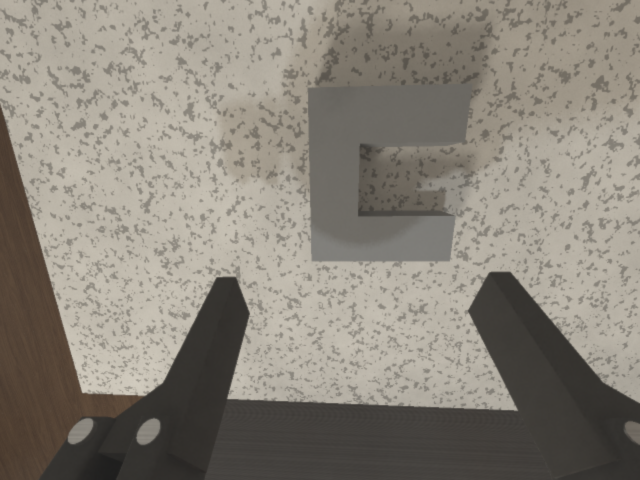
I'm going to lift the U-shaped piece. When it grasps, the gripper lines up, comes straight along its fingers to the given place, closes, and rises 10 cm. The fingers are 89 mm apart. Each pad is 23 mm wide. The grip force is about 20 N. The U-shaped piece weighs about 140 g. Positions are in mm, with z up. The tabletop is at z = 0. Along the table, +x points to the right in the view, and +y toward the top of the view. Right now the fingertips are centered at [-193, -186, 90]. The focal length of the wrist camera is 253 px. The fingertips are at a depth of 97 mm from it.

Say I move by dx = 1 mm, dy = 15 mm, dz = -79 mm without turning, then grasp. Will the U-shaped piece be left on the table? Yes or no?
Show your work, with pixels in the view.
Open fingertips: [281, 221] and [414, 217]
Their height above the table: 10 mm
Way in: a finger hits the U-shaped piece at [430, 250].
Answer: Yes
